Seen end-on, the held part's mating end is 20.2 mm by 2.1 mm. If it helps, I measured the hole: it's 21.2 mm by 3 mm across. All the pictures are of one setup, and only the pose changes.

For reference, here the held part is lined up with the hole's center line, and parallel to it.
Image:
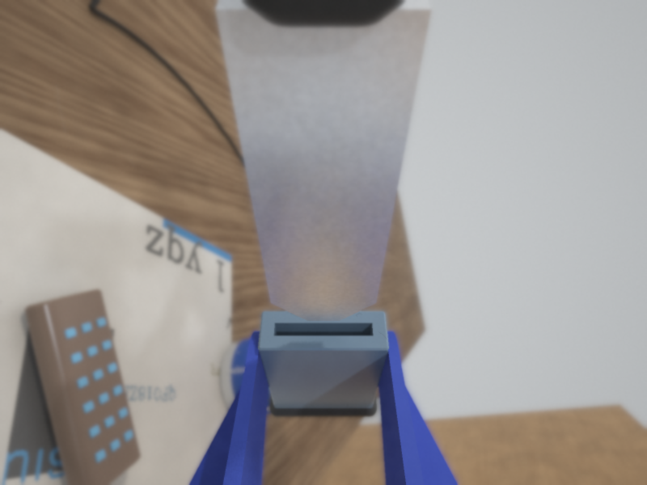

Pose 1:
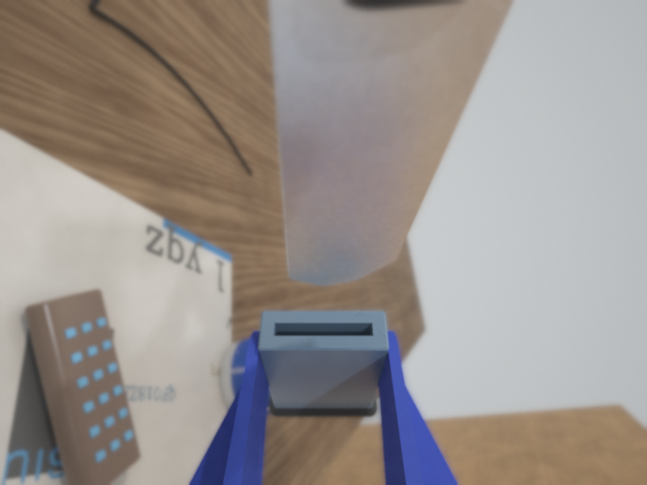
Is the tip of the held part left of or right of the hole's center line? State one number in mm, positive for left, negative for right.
-3.0
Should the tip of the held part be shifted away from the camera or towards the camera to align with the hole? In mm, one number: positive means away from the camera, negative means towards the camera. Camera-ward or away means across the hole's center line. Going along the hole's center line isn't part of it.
-5.0
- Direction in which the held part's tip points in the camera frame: [-0.04, 0.45, 0.89]

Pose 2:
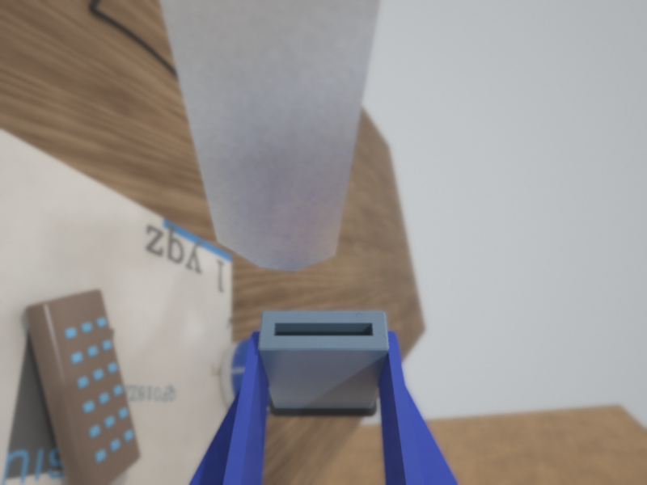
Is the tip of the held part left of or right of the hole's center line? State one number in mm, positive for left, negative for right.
8.1
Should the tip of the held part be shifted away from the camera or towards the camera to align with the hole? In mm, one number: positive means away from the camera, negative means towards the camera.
-4.1
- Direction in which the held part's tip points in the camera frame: [-0.07, 0.55, 0.83]

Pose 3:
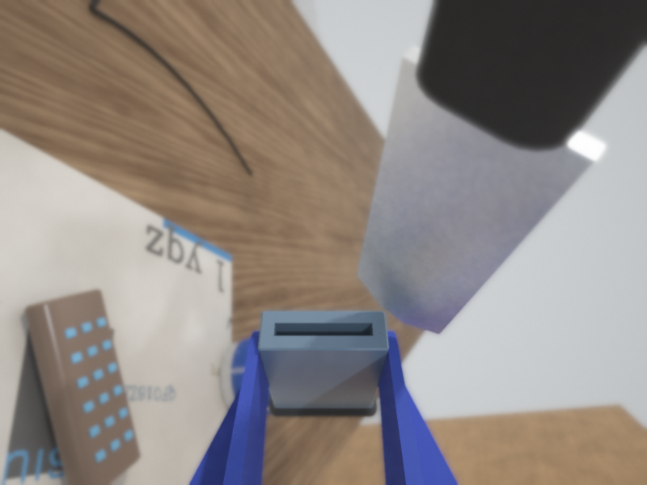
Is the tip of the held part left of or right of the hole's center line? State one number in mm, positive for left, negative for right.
-14.5
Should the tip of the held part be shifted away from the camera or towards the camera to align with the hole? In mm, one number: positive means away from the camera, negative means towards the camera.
-6.2
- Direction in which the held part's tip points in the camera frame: [-0.02, 0.46, 0.89]

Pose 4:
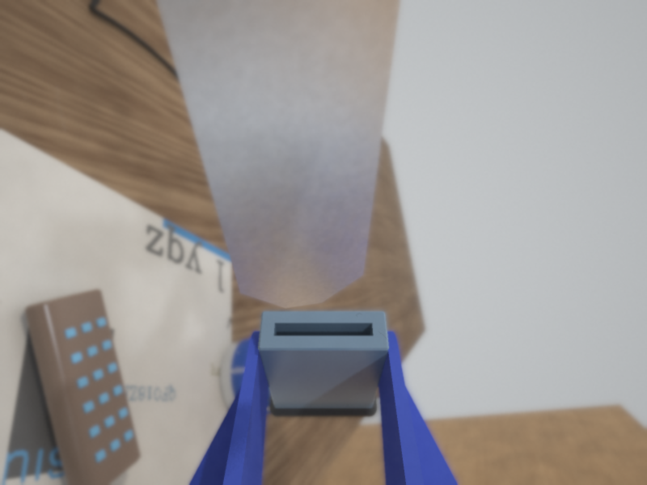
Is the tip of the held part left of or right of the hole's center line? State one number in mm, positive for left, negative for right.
3.7
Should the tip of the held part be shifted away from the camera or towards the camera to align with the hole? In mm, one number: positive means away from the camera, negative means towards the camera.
3.8
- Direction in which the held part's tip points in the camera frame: [0.00, 0.61, 0.79]

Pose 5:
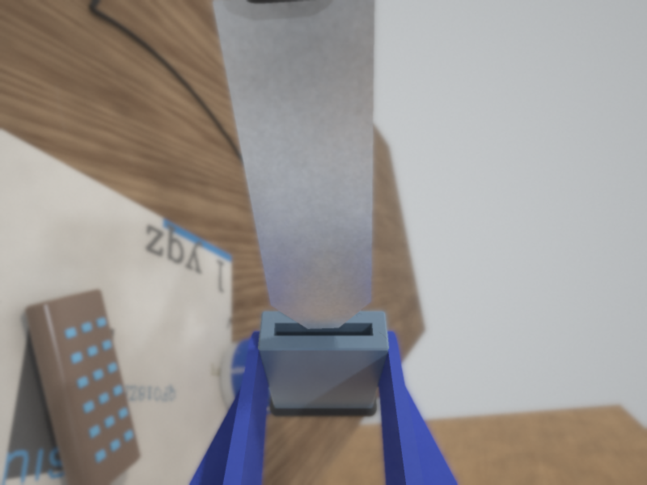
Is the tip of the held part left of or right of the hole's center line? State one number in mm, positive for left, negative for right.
0.1
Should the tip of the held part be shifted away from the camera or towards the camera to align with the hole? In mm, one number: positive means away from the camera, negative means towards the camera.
0.0
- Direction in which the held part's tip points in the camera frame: [0.06, 0.78, 0.62]
